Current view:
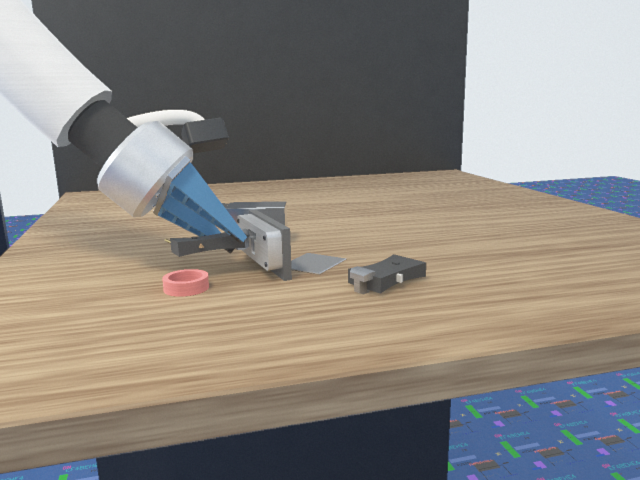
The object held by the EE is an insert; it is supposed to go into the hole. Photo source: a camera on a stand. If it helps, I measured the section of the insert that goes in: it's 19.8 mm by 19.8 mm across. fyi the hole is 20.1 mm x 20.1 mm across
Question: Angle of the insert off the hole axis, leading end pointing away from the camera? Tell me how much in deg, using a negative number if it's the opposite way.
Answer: 0.0
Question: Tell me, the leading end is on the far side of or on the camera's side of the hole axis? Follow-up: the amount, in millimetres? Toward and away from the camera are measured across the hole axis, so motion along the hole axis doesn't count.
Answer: Hard to tell from this view: somewhere between 2.0 mm to the far side and 15.0 mm to the far side. A closer look or another angle would help.
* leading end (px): (247, 237)
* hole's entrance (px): (252, 242)
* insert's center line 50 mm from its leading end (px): (194, 244)
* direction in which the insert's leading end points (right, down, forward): [0.90, -0.13, 0.41]
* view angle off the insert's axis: 73.2°
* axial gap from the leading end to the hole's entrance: 2.4 mm
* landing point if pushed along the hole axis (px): (250, 237)
